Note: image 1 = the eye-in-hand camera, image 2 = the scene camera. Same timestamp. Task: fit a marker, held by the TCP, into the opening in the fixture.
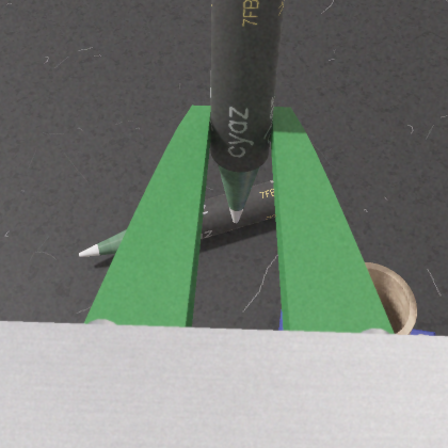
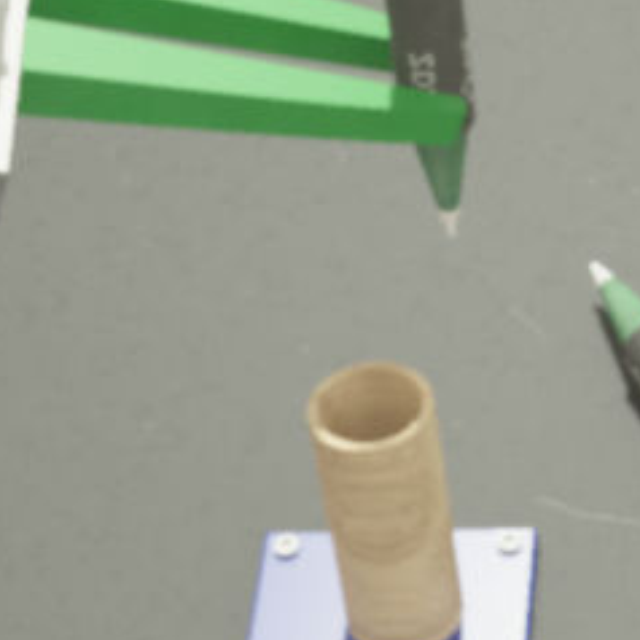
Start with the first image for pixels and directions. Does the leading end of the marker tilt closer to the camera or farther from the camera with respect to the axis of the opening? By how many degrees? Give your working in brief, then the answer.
If it were straight, the marker would be seen about 35° from end-on
It's seen about 36° from end-on
Its top leans 36 - 35 = 1° farther from the camera, so its leading end points closer to the camera
Answer: 1° closer
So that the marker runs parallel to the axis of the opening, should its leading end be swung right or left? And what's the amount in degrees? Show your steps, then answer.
Leading end at (235, 221)
50 mm back along its center line: (242, 100)
If it were straight, that would be at (239, 103)
The difference has a component of 2.2 px right
At about 4.02 px/mm, that's 2.2 / 4.02 = 0.5 mm
Its top leans asin(0.5 / 50) = 1° that way, so its leading end points left
Answer: 1° right
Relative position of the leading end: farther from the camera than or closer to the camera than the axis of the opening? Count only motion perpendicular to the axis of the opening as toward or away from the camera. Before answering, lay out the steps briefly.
The first image: leading end at (235, 221), opening at (370, 301)
The second image: leading end at (451, 233), opening at (370, 405)
Let g be the gap along the axis, d the offset away from the first image's camera, and s the offset to the right in the first image
s ≈ -42.2 mm
In the first image it looks 7.3 mm out along the axis: 0.51 g + 0.84 d + 0.18 s = 7.3
In the second image it looks 32.7 mm out along the axis: 0.72 g - 0.2 d - 0.66 s = 32.7
Solving: g = 10.0 mm, d = 11.7 mm
Answer: farther
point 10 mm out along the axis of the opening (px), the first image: (376, 283)
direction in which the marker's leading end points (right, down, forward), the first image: [-0.01, 0.73, 0.69]
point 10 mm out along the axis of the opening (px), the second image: (363, 370)
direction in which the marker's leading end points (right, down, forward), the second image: [0.07, 0.76, 0.65]
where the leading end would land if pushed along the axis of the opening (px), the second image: (456, 268)
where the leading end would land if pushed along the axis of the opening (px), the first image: (235, 239)
